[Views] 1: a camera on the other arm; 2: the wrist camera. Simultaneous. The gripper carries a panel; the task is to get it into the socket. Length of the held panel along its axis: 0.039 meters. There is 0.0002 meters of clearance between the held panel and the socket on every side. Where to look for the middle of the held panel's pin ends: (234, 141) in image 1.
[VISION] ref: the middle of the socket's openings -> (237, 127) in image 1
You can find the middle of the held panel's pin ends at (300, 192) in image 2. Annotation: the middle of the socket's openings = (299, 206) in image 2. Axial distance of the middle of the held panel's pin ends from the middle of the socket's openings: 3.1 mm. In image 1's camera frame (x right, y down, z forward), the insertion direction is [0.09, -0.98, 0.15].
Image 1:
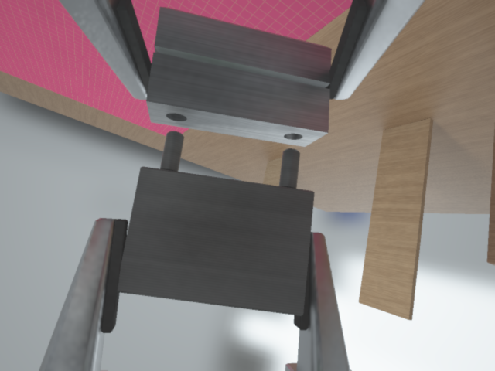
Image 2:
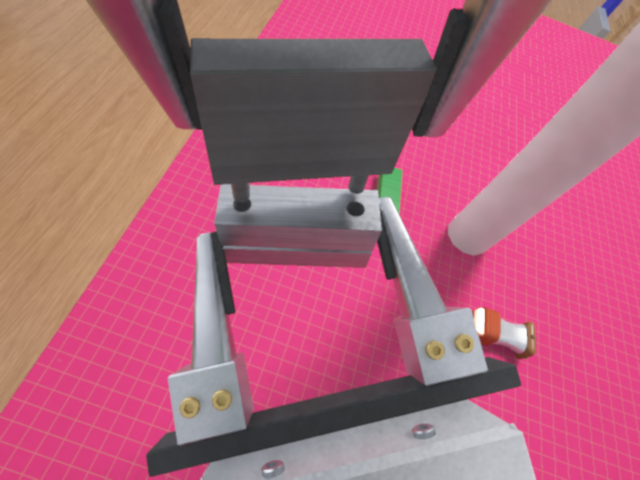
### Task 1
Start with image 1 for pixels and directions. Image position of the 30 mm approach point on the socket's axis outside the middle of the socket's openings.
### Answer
(226, 248)
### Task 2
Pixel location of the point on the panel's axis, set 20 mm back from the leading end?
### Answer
(222, 219)
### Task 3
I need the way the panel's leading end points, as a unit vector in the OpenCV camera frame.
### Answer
[0.13, -0.98, 0.17]
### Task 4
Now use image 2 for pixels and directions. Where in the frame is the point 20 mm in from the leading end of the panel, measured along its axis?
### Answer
(306, 136)
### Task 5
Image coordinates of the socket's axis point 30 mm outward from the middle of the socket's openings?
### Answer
(302, 117)
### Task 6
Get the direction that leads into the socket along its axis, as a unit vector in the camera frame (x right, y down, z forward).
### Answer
[-0.05, 0.49, 0.87]
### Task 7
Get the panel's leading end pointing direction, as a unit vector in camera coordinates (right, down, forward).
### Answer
[-0.10, 0.49, 0.87]
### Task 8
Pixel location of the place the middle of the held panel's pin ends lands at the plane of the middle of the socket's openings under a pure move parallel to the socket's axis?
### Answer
(299, 199)
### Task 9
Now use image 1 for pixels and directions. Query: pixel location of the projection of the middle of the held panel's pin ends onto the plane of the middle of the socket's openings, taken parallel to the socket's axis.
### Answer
(235, 130)
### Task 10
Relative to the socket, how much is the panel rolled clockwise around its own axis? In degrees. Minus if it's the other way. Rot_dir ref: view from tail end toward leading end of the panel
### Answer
-10
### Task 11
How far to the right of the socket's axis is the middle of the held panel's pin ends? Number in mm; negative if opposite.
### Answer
-0.5
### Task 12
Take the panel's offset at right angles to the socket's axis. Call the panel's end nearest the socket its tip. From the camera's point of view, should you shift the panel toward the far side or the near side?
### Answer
The near side
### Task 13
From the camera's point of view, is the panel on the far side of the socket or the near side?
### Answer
The far side
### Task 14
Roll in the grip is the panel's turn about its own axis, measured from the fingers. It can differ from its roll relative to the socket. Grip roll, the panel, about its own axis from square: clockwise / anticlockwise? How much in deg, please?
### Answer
anticlockwise, 10°
